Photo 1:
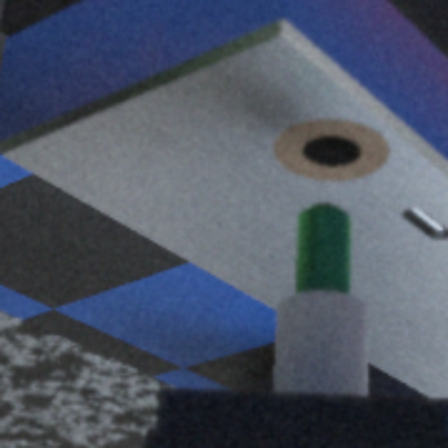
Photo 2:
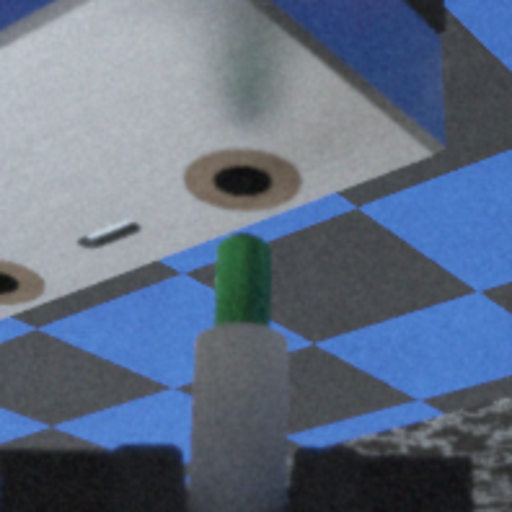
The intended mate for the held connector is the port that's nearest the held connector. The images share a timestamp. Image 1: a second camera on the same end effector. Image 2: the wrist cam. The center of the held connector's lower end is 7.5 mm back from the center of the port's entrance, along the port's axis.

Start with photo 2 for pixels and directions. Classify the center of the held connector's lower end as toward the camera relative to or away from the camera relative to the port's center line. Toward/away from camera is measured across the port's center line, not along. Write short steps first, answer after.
Photo 2: tip at (244, 242), port at (242, 181)
Photo 1: tip at (324, 212), port at (331, 151)
Let g be the gap along the axis, d the offset away from photo 2's camera, and s the offset to the right in photo 2
s ≈ 0.3 mm
In photo 2 it looks 6.0 mm out along the axis: 0.85 g + 0.52 d = 6.0
In photo 1 it looks -0.6 mm across the axis (right is positive): 1.0 d + 0.08 s = -0.6
Solving: g = 7.4 mm, d = -0.6 mm
Final answer: toward

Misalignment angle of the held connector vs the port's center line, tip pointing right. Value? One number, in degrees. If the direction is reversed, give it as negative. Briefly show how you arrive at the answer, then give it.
Tip at (244, 242)
20 mm back along its center line: (239, 431)
If it were straight, that would be at (239, 431)
The difference has a component of 0.0 px left
At about 10.8 px/mm, that's 0.0 / 10.8 = 0.0 mm
Its tail end leans asin(0.0 / 20) = 0° that way
Final answer: 0
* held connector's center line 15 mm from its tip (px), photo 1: (322, 348)
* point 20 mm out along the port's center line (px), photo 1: (329, 326)
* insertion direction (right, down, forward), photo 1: [-0.01, -0.90, 0.43]
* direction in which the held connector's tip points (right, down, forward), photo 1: [-0.01, -0.90, 0.43]
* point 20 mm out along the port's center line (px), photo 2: (237, 359)
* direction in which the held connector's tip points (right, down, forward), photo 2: [-0.01, -0.90, 0.43]
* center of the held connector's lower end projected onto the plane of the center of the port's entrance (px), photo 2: (246, 177)
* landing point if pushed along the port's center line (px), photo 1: (325, 149)
